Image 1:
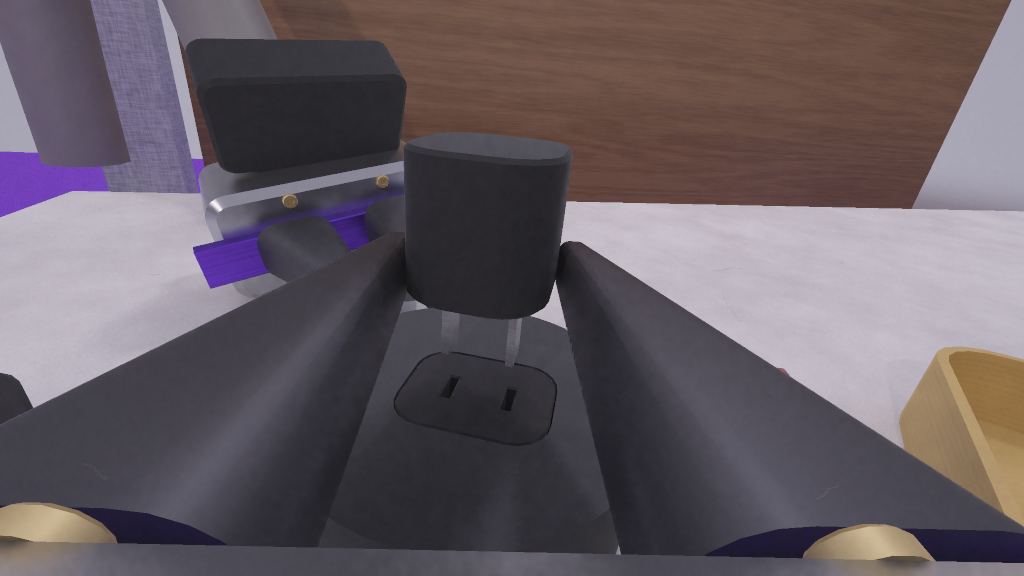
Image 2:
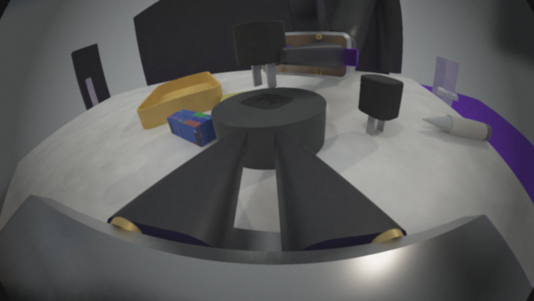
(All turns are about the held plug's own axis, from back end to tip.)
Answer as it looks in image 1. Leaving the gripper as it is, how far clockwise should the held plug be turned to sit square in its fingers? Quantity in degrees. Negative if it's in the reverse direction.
-14
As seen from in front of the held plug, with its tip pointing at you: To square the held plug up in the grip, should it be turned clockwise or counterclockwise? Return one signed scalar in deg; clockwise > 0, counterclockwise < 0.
14
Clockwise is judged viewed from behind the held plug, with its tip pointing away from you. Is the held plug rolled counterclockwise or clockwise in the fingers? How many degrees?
14° clockwise
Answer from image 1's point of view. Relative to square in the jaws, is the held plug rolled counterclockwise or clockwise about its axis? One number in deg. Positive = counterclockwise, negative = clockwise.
-14
